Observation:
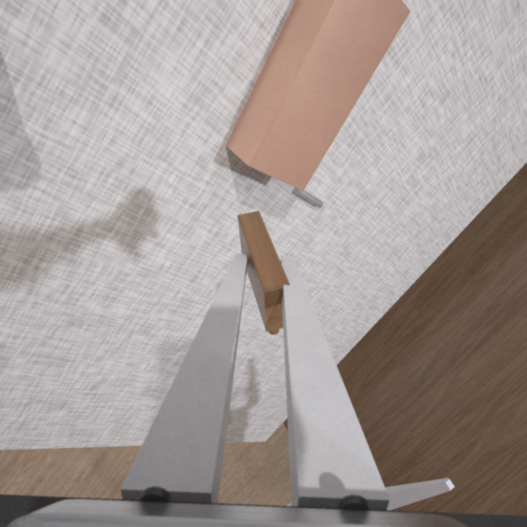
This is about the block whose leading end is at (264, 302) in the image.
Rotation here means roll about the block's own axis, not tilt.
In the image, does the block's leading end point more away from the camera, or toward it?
Away
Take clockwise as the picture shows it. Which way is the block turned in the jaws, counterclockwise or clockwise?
Counterclockwise
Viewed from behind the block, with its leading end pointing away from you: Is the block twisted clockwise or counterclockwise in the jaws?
Counterclockwise
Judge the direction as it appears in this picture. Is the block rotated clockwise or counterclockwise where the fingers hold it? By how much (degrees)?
17° counterclockwise
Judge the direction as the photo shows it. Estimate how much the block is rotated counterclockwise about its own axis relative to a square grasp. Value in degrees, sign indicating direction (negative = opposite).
17
